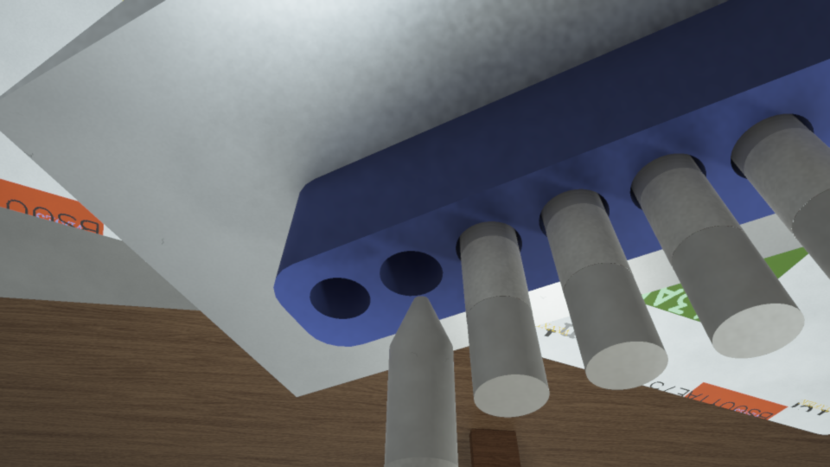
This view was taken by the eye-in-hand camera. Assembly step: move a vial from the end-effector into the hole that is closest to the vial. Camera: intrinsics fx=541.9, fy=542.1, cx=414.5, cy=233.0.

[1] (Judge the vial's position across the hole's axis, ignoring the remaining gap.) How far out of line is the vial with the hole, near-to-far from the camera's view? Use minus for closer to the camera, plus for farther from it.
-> -3.1 mm

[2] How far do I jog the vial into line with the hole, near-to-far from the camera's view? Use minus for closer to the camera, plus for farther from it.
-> +3.1 mm

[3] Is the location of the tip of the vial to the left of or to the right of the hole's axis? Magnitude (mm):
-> right, 2.0 mm

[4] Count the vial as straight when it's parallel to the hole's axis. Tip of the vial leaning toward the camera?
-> Yes

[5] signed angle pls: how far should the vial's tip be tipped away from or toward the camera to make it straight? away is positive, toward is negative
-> +10°

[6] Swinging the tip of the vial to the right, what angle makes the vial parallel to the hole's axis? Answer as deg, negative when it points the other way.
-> 0
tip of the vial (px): (421, 300)
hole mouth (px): (411, 274)
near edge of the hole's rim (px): (411, 250)
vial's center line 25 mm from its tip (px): (421, 426)
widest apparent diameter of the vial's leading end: 15 px
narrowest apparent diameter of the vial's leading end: 8 px
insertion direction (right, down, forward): [0.00, -0.65, 0.76]
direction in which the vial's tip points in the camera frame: [0.01, -0.77, 0.64]
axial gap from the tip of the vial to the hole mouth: 10.4 mm
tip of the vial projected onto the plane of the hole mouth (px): (420, 263)
